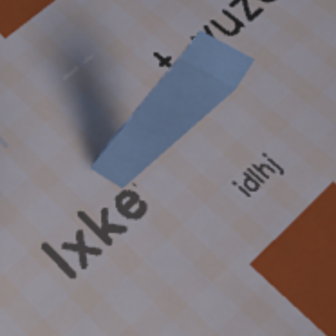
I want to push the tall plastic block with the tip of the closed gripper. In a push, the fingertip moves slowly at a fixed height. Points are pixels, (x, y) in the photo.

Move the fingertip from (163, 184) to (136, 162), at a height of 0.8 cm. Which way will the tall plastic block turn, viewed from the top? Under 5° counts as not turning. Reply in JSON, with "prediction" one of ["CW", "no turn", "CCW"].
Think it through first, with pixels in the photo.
In the photo, it goes mostly left.
The center of mass is at (153, 126). Projected to the push's height, it's at (117, 163).
The push's line passes above the center of mass.
Pushing left, above the center of mass, turns it counterclockwise.
Answer: {"prediction": "CCW"}
